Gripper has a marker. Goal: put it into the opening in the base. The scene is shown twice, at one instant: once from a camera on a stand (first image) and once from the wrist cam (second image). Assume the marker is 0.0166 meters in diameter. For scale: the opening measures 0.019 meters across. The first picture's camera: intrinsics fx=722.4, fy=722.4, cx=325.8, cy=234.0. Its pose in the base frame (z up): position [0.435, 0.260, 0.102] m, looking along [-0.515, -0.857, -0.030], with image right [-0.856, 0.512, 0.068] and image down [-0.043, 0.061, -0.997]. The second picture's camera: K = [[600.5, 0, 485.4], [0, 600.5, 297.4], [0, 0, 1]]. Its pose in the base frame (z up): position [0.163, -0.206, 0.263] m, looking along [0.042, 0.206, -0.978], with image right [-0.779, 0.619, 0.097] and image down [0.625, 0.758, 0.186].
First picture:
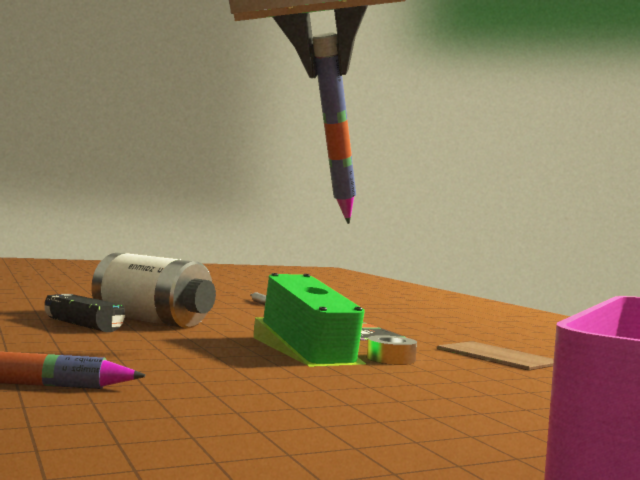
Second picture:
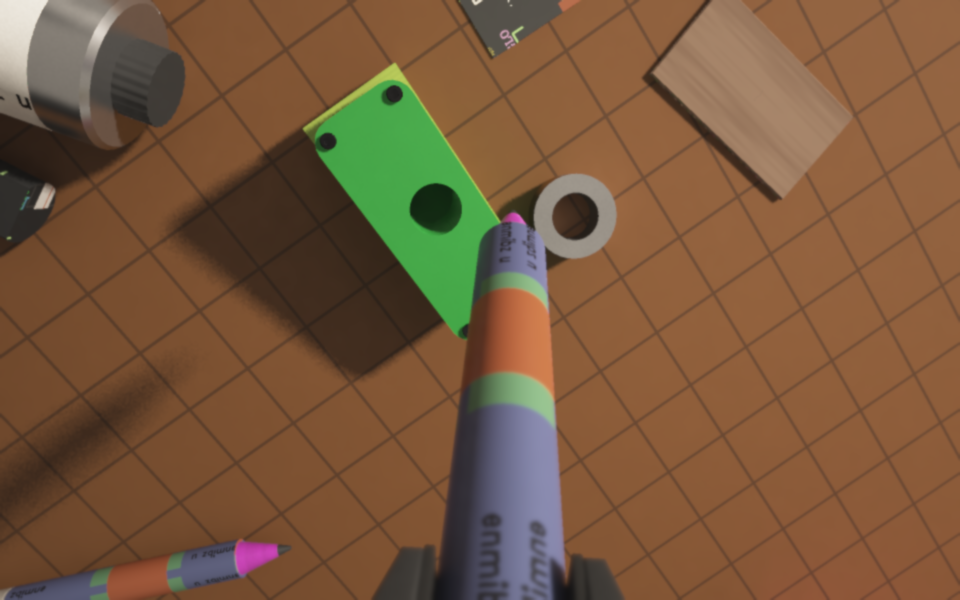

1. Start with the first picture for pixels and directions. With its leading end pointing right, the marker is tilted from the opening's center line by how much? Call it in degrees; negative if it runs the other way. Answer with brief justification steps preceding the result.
Leading end at [348, 223]
50 mm back along its center line: [340, 158]
If it were straight, that would be at [358, 155]
The difference has a component of 17.8 px left
At about 1.41 px/mm, that's 17.8 / 1.41 = 12.6 mm
Its tail end leans asin(12.6 / 50) = 15° that way, so its leading end points right
Answer: +15

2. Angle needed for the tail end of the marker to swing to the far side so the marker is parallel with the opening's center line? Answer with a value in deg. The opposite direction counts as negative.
+14

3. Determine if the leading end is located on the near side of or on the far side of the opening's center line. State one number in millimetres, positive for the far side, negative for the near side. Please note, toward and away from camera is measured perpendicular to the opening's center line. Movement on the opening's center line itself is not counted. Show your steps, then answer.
Leading end at [348, 223], opening at [315, 290]
Gap along the axis ≈ 51.8 mm
Pushed straight in, it lands at [338, 291]
Its miss has a component of 2.1 px to the far side
Scale that way ≈ 0.34 px/mm
Offset = 2.1 / 0.34 = 6.2 mm
Answer: +6.2
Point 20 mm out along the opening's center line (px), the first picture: [319, 264]
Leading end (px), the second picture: [512, 212]
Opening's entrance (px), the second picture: [436, 209]
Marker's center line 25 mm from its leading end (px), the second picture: [511, 256]
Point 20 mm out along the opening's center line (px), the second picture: [442, 220]
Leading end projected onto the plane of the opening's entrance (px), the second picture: [480, 186]

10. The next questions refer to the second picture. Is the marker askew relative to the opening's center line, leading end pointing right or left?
Right

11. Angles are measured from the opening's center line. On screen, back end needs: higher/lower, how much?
Higher, 15°

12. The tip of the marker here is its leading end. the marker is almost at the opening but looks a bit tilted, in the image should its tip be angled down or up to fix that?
its tip should be angled down.
